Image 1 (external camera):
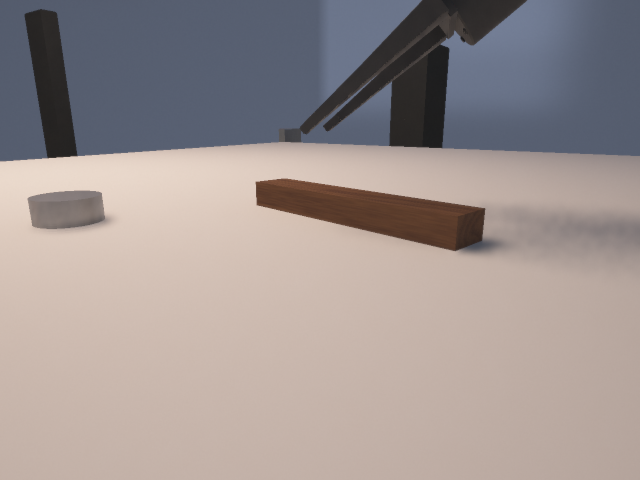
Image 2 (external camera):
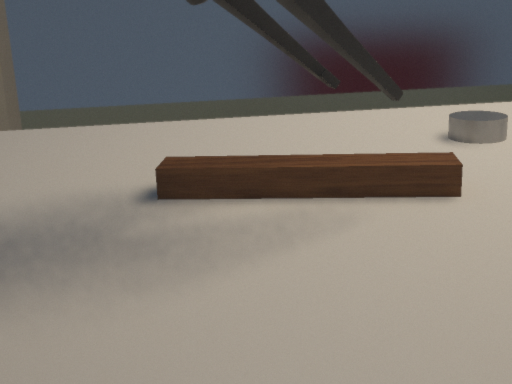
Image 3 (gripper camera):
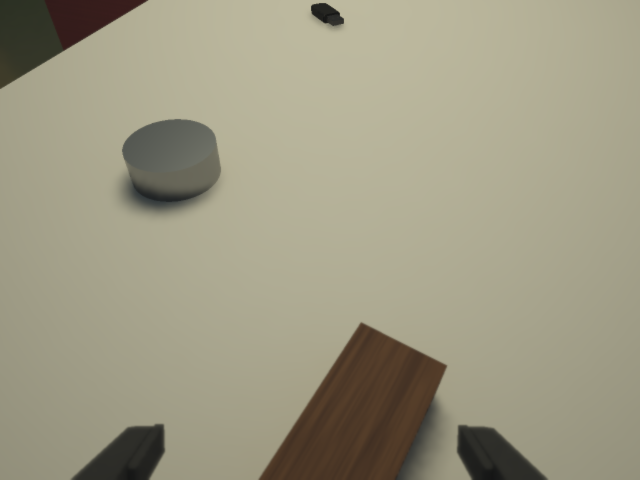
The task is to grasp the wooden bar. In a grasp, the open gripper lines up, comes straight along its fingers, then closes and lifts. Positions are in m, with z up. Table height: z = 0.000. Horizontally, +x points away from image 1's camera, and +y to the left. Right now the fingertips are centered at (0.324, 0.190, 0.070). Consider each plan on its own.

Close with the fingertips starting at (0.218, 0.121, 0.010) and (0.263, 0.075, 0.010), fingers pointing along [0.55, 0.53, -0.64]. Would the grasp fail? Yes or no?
No

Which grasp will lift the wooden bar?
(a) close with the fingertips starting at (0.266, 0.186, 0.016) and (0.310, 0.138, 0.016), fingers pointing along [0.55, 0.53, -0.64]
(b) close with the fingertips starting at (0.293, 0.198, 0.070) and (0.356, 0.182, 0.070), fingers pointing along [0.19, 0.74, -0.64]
(a)

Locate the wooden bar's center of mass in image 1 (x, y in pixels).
(350, 206)

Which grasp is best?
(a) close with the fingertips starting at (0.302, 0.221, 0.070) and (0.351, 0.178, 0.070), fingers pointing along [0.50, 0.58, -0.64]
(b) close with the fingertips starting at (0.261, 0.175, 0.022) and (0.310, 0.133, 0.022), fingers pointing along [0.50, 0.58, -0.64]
(b)

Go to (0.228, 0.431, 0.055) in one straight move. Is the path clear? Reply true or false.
true

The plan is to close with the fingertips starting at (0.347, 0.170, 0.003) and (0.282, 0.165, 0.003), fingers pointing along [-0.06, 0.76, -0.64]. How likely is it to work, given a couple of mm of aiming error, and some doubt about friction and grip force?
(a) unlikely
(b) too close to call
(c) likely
a

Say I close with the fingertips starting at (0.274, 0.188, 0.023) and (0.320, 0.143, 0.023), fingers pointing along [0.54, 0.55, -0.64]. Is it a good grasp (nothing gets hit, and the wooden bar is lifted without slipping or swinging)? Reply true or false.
true

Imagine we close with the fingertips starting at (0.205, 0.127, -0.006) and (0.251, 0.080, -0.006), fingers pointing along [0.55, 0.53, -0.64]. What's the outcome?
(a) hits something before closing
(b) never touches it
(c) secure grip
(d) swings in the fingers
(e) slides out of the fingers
a
